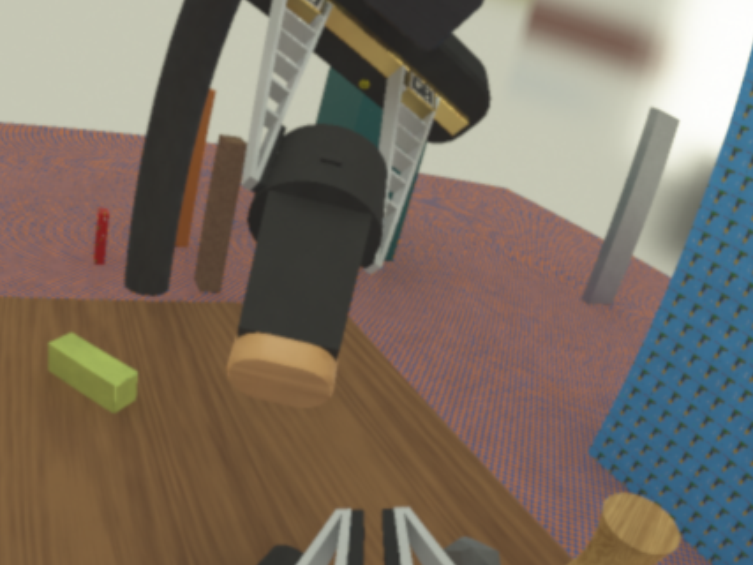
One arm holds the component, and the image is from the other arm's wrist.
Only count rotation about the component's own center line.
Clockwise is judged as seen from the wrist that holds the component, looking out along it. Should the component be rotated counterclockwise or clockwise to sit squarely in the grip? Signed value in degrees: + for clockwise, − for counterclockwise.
-29

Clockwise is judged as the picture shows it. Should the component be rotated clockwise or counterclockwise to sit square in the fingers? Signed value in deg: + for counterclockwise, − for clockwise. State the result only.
-29
